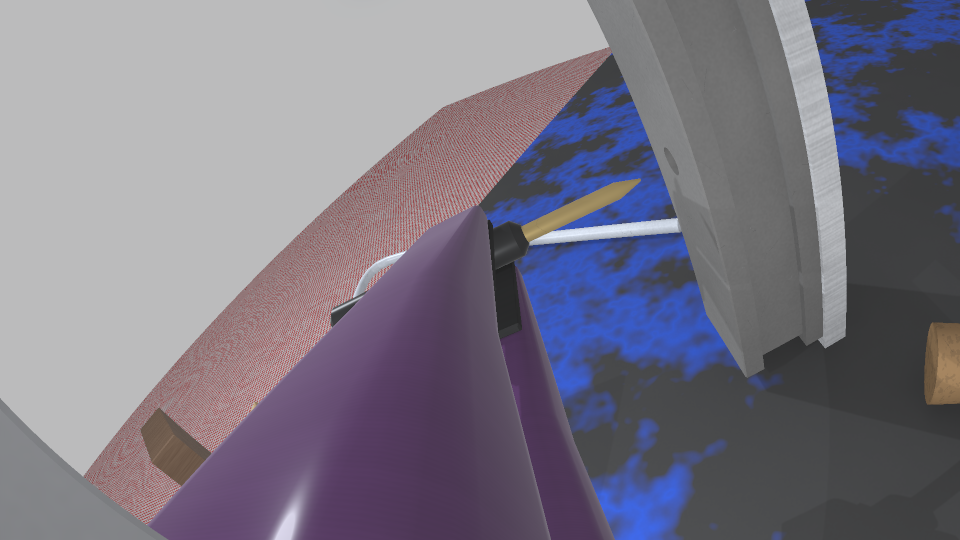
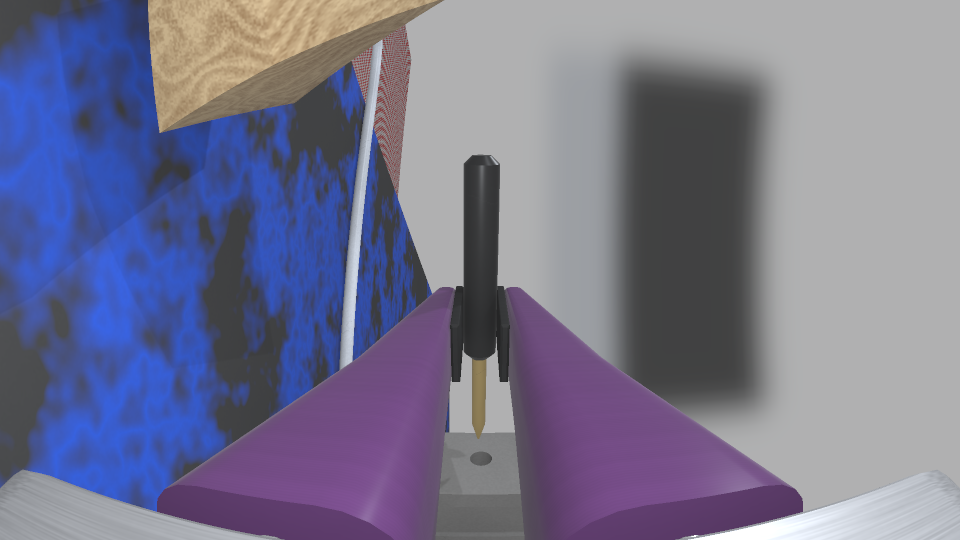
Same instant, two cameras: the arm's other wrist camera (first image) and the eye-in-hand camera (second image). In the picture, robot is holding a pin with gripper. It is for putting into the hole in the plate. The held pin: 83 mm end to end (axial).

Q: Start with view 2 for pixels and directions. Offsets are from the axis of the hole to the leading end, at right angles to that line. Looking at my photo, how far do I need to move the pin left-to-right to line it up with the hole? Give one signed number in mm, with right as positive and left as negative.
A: +0.8 mm
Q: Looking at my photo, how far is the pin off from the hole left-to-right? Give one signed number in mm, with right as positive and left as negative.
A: -0.8 mm
